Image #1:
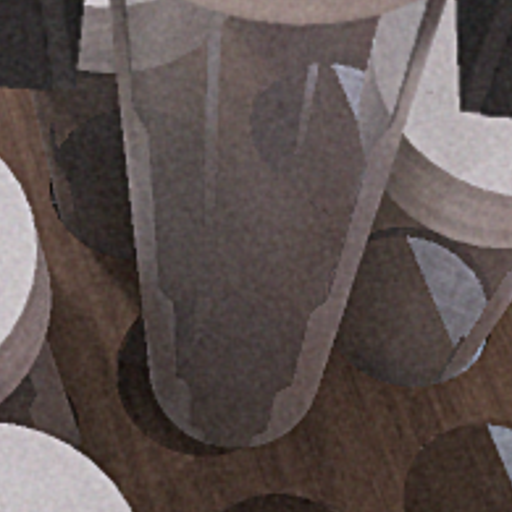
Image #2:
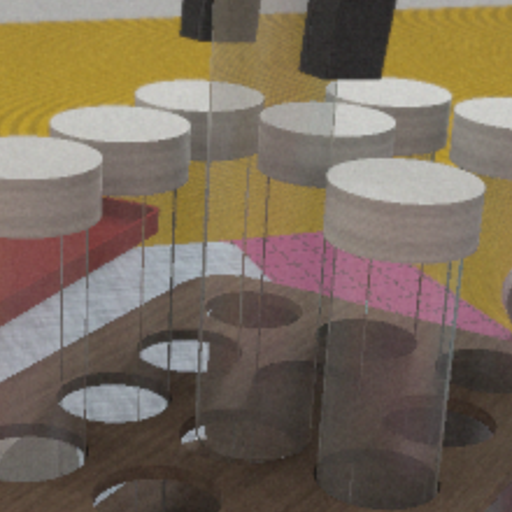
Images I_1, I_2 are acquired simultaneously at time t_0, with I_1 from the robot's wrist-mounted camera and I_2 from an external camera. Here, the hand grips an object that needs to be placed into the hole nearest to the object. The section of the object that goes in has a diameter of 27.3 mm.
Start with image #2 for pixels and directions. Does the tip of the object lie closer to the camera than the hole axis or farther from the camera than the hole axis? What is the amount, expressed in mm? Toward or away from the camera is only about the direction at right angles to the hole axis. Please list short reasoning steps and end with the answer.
Image #2: leading end at [252, 436], hole at [239, 435]
Image #1: leading end at [234, 368], hole at [204, 371]
Let g be the gap along the axis, d the offset away from image #2's camera, and s the offset to the right in image #2
s ≈ 3.2 mm
In image #2 it looks -0.1 mm out along the axis: 0.89 g + 0.46 d = -0.1
In image #1 it looks 4.9 mm across the axis (right is positive): -0.75 d + 0.66 s = 4.9
Solving: g = 1.8 mm, d = -3.7 mm
Answer: Closer, 3.7 mm

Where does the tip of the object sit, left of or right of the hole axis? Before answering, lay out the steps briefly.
Leading end at [252, 436], hole at [239, 435]
Gap along the axis ≈ 1.8 mm
Pushed straight in, it lands at [252, 442]
Its miss has a component of 13.5 px right
Scale that way ≈ 4.21 px/mm
Offset = 13.5 / 4.21 = 3.2 mm
Answer: Right

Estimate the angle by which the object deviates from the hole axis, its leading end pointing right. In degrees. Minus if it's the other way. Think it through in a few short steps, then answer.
Leading end at [252, 436]
50 mm back along its center line: [264, 236]
If it were straight, that would be at [264, 236]
The difference has a component of 0.0 px right
At about 4.49 px/mm, that's 0.0 / 4.49 = 0.0 mm
Its top leans asin(0.0 / 50) = 0° that way
Answer: 0
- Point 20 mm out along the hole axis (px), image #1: [205, 326]
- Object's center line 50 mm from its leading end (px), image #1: [249, 233]
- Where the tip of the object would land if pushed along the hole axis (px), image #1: [234, 372]
